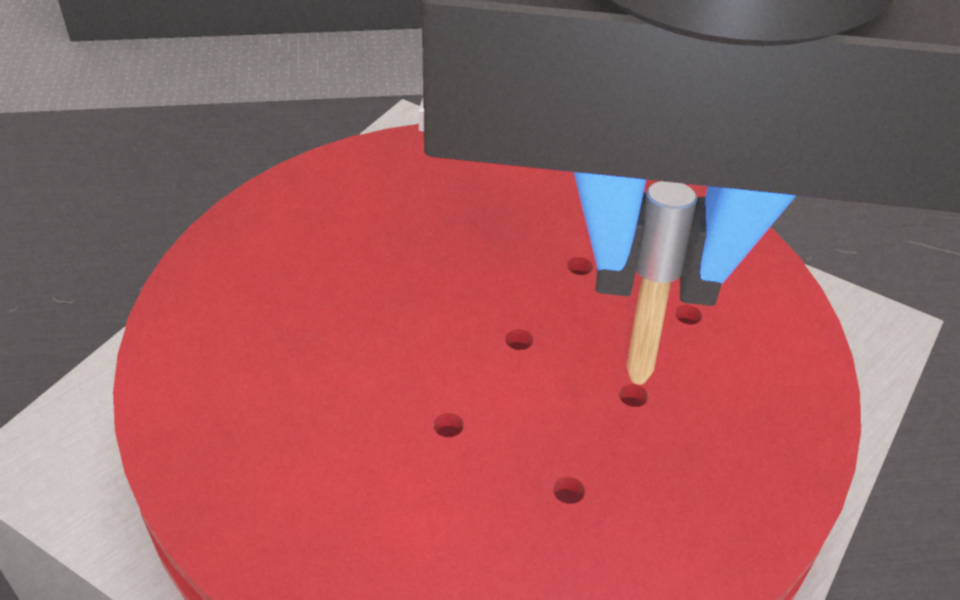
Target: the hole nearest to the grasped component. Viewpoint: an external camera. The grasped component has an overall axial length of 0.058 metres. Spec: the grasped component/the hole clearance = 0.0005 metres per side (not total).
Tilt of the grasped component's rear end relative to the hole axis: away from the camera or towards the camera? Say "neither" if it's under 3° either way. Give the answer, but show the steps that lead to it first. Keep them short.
If it were straight, the grasped component would be seen about 41° from end-on
It's seen about 48° from end-on
Its rear end leans 48 - 41 = 7° away from the camera, so its lower end points towards the camera
Final answer: Away
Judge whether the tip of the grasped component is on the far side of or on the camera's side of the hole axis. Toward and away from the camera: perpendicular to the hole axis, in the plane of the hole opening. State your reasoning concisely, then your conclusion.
Lower end at (638, 378), hole at (633, 395)
Gap along the axis ≈ 9.0 mm
Pushed straight in, it lands at (633, 399)
Its miss has a component of 4.4 px towards the camera
Scale that way ≈ 2.84 px/mm
Offset = 4.4 / 2.84 = 1.5 mm
Final answer: Camera's side
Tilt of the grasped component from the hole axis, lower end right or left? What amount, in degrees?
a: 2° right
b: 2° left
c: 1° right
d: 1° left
a
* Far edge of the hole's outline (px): (636, 384)
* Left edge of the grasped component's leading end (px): (630, 377)
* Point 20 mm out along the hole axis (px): (644, 347)
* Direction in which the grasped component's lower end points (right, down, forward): [-0.04, 0.78, 0.62]
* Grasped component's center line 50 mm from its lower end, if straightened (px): (669, 240)
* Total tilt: 8°
